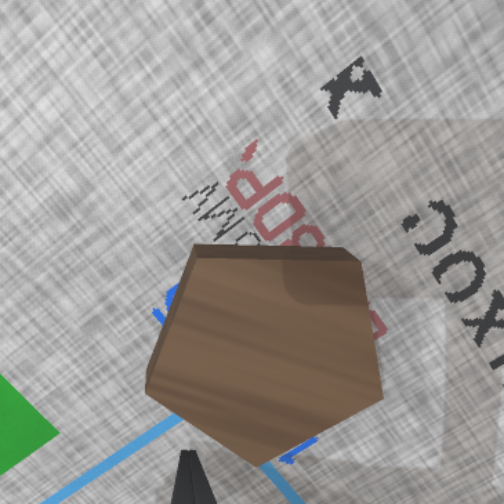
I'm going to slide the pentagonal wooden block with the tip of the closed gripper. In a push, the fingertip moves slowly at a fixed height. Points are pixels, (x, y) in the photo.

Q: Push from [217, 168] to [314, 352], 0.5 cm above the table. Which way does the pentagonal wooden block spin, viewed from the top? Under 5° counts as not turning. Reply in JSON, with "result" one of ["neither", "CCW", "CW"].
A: {"result": "CW"}
